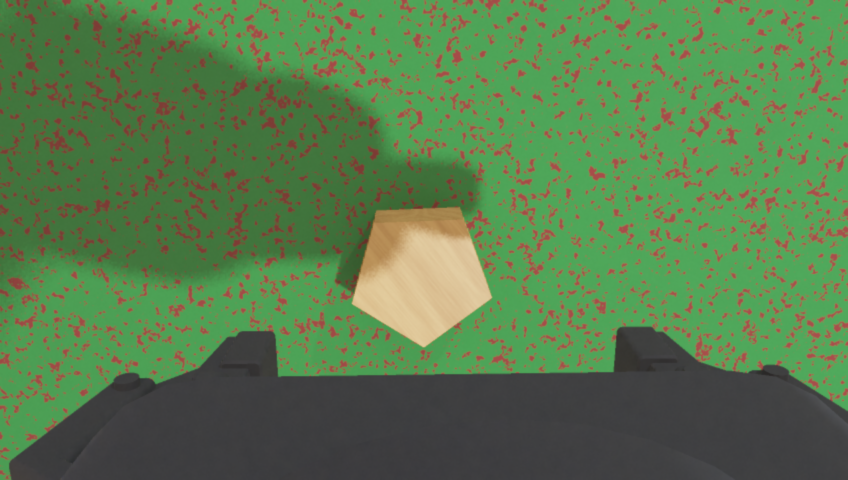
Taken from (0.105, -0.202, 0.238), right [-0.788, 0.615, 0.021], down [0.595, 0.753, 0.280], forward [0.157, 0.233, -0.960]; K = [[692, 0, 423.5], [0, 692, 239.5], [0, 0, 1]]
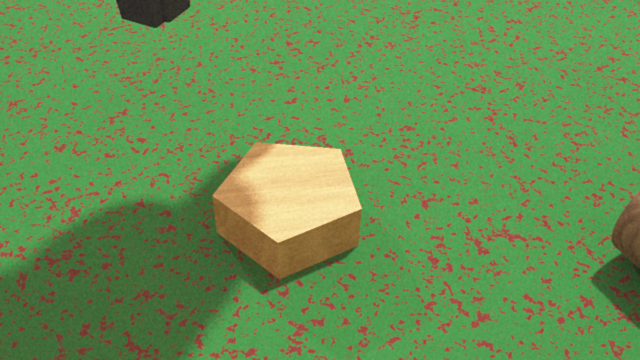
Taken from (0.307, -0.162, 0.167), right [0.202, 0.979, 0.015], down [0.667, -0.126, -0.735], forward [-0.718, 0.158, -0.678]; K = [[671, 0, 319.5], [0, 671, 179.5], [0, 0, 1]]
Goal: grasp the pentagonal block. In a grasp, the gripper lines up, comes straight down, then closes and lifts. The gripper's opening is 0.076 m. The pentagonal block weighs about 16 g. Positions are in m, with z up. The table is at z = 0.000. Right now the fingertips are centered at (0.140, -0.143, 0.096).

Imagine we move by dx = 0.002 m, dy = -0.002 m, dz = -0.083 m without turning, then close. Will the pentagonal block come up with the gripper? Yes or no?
Yes
